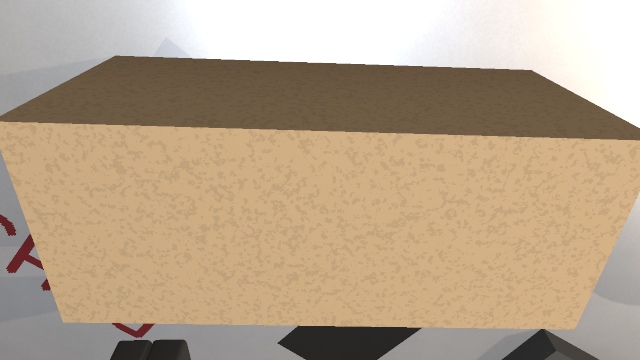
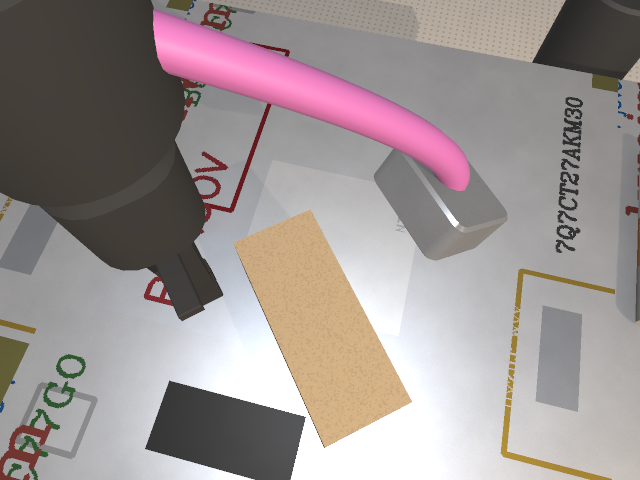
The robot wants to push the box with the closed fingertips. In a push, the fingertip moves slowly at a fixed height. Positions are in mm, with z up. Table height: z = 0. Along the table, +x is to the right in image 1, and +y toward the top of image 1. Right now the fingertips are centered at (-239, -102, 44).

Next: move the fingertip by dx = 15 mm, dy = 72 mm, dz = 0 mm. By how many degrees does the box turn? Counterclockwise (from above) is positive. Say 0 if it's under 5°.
-37

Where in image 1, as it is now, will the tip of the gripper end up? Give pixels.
(165, 132)

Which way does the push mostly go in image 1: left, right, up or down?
up

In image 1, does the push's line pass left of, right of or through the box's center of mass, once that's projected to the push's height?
Left of it

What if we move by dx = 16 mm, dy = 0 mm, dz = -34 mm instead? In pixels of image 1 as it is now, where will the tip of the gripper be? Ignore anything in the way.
(230, 280)

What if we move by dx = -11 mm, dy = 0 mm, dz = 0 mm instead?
(121, 359)

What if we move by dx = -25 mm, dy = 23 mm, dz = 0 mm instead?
(50, 304)
